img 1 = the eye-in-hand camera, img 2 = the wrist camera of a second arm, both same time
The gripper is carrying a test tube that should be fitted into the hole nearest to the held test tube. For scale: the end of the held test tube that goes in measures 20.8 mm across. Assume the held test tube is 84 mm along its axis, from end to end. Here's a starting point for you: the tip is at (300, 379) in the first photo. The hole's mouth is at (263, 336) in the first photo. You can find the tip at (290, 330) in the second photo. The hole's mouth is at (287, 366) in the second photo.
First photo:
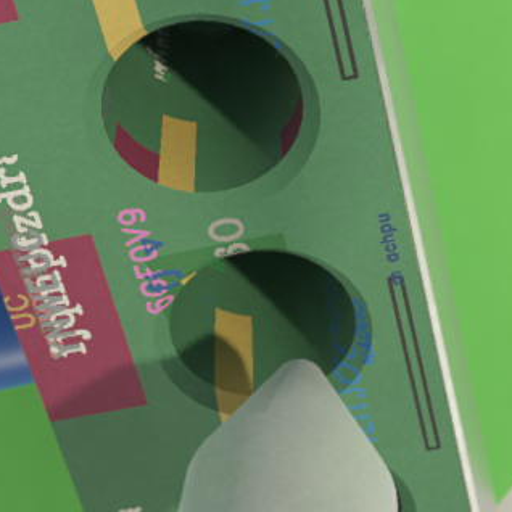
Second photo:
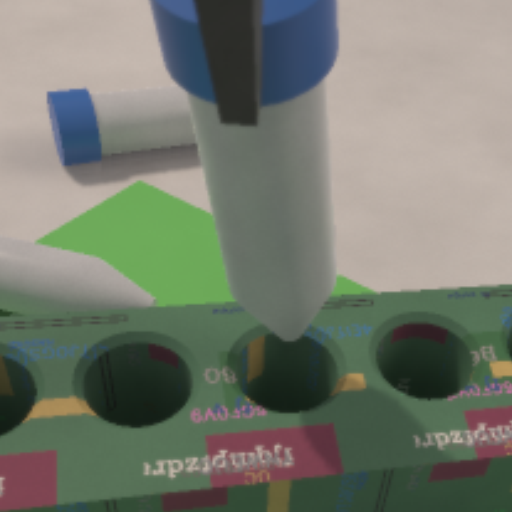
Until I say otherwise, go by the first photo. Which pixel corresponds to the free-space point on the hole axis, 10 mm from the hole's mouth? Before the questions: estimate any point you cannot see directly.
(265, 401)

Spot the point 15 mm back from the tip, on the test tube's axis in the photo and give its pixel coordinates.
(292, 474)

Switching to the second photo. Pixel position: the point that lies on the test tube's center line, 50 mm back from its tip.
(265, 154)

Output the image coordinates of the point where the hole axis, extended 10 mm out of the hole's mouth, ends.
(289, 335)

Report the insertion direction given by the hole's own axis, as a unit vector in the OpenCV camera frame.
[-0.14, 0.59, 0.80]

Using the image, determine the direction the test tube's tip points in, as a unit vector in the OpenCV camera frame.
[-0.02, 0.50, 0.86]

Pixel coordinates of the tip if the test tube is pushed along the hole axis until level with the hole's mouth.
(288, 351)

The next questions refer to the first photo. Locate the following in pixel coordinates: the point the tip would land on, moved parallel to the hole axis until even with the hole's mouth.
(297, 335)

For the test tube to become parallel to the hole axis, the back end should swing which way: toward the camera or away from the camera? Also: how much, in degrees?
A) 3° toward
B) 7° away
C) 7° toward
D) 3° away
B

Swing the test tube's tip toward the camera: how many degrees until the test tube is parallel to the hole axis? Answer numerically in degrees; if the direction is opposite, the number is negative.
7

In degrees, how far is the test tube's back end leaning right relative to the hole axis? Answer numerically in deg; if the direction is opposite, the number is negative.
-6

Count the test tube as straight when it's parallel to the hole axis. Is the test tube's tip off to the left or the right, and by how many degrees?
The right, 6°

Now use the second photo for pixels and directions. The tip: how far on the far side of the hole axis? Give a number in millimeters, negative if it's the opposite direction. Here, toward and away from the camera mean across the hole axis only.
3.9

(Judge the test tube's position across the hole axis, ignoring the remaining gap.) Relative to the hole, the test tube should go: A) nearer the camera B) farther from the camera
A

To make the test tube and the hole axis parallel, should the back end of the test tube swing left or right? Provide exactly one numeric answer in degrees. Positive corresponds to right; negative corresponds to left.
7
